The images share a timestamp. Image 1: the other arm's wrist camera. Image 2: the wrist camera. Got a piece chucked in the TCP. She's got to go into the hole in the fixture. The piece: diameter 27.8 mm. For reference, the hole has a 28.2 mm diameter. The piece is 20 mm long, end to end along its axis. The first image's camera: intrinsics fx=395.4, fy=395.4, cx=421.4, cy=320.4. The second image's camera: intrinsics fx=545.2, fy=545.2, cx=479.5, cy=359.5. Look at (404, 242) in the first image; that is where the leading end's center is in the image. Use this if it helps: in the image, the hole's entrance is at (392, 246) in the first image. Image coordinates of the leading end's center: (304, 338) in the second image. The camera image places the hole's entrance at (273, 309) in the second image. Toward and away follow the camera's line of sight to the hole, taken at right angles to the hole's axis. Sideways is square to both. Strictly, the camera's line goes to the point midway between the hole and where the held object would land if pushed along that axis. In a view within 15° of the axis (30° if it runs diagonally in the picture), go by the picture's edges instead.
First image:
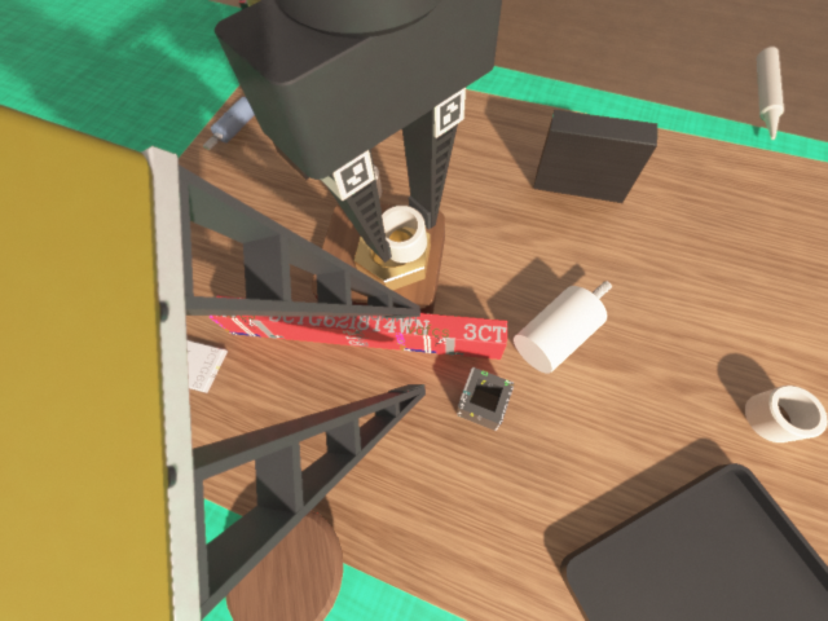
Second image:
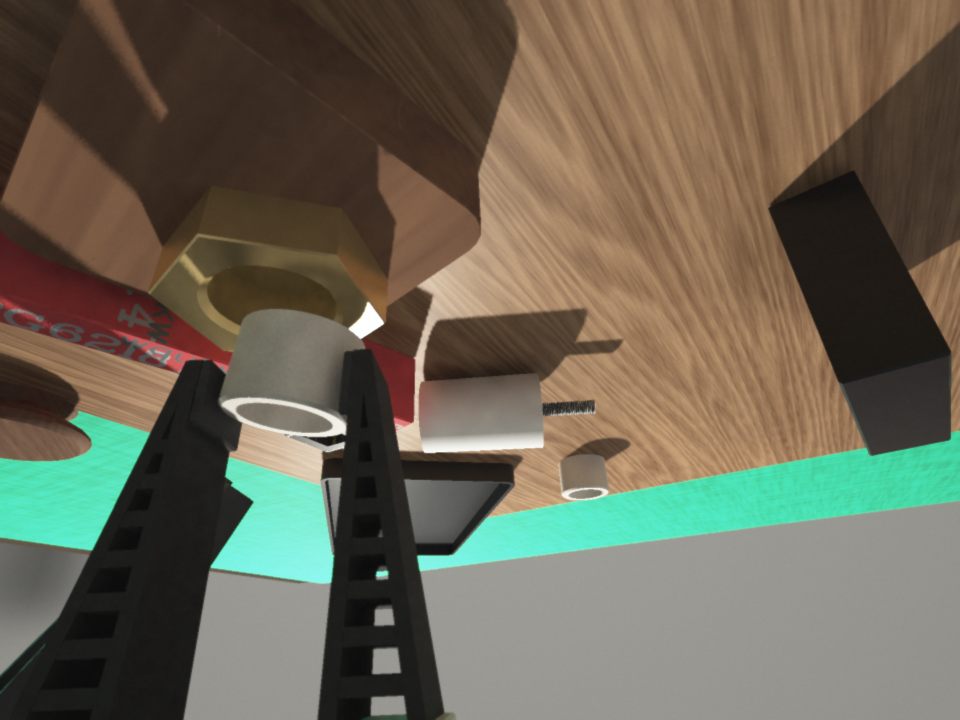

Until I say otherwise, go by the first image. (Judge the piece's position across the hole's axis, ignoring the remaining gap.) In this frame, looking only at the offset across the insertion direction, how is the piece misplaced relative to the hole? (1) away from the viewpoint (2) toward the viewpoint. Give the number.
2
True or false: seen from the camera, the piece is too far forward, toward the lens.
True
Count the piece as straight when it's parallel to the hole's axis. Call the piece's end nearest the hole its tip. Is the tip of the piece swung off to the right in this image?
Yes.
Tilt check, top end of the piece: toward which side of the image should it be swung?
Right
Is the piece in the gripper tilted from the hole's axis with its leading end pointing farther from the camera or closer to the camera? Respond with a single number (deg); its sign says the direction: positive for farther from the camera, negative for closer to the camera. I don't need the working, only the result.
8.1
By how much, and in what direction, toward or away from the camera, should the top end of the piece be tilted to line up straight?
8.1° away from the camera
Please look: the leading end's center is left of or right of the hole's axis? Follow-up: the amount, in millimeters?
8.1 mm right
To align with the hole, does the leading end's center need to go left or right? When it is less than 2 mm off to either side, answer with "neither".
Left
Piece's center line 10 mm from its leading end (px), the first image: (402, 234)
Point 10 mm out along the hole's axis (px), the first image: (390, 237)
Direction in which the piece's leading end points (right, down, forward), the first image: [0.09, 0.28, 0.96]
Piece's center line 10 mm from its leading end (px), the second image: (295, 378)
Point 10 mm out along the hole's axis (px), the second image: (266, 347)
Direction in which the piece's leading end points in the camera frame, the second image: [0.09, -0.91, 0.41]
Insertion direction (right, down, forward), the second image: [-0.04, -0.87, 0.49]
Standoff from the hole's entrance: 4.9 mm
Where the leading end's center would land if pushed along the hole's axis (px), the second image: (307, 321)
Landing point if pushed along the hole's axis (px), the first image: (405, 246)
